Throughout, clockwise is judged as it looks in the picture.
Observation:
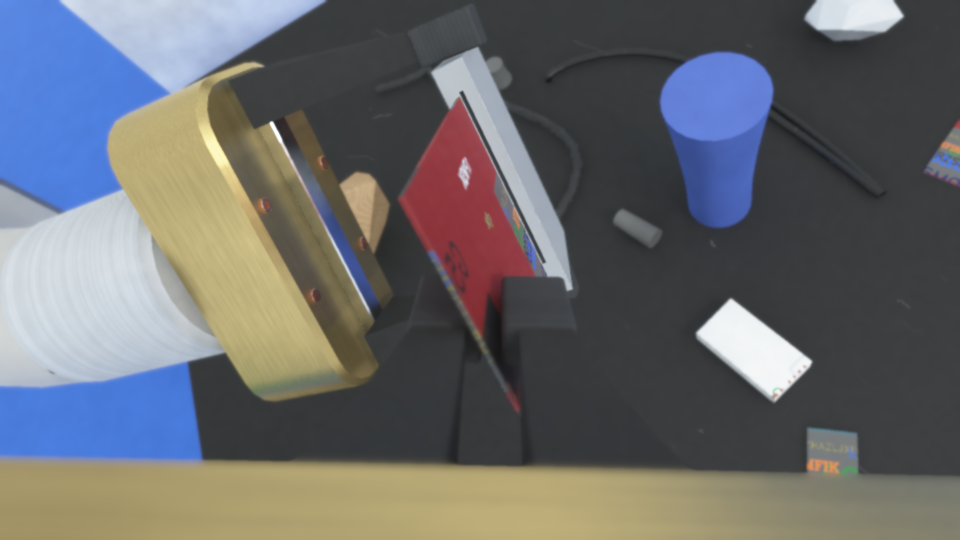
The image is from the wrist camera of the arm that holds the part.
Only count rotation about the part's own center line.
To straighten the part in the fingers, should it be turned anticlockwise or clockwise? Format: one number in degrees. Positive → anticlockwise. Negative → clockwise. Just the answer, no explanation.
-27

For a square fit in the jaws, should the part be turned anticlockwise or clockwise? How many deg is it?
27° clockwise
